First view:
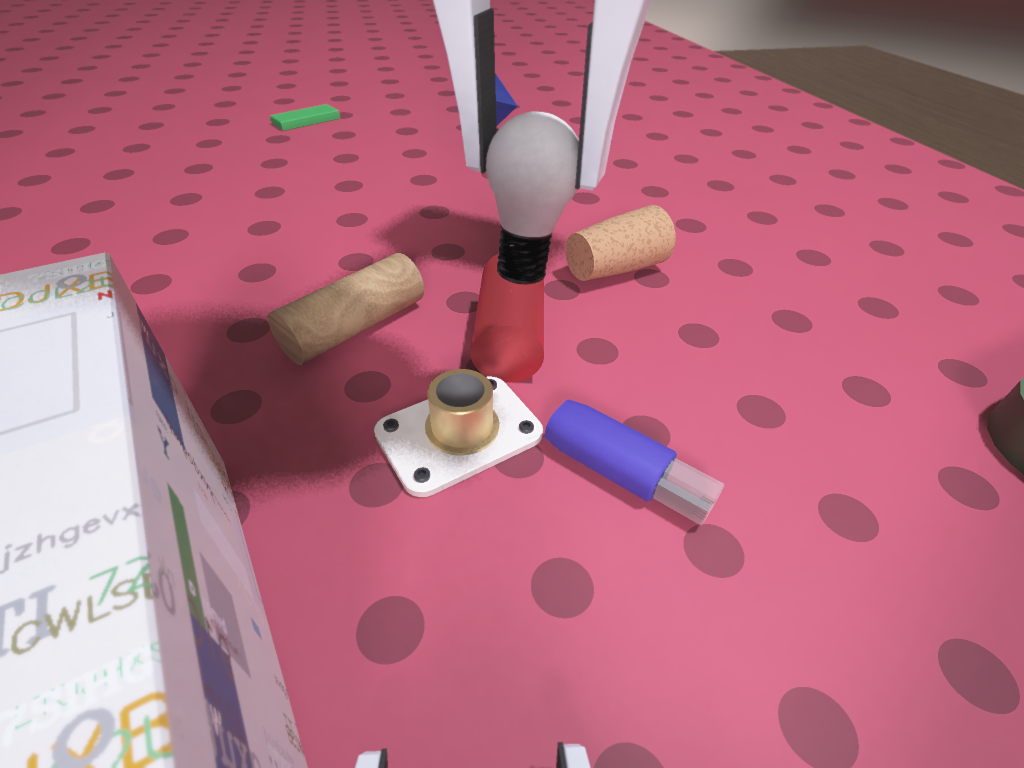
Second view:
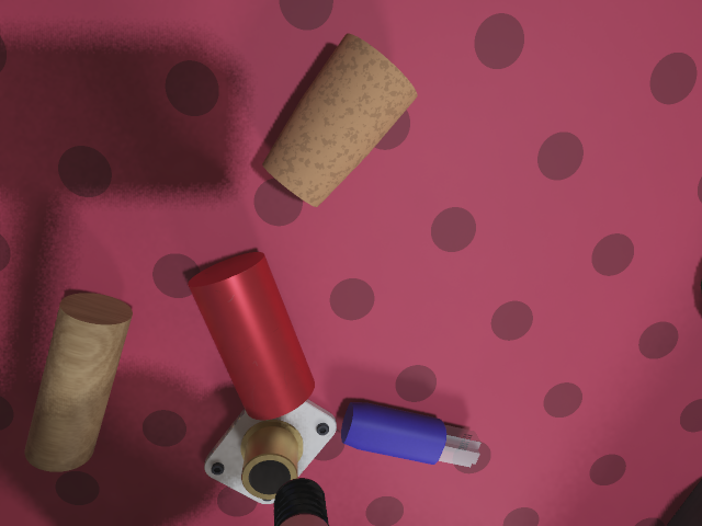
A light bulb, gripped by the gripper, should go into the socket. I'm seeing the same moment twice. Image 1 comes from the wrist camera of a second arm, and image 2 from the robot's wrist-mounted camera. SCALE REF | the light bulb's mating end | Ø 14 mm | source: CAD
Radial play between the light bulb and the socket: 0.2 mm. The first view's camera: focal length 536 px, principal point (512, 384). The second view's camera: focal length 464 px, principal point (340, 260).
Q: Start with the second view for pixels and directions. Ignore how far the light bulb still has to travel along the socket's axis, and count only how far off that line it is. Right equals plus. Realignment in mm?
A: -9 mm

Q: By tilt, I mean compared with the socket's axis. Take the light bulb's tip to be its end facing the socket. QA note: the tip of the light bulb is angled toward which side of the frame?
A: Left

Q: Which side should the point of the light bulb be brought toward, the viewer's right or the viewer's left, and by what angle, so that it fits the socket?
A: The viewer's right, 3°

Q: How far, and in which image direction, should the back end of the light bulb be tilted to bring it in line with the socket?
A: 3° to the left

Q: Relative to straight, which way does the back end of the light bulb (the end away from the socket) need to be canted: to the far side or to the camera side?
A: Far side

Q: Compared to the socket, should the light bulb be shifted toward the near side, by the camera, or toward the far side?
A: Toward the far side, 21 mm.

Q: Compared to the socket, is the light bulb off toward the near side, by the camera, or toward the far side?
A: Toward the near side, 21 mm.
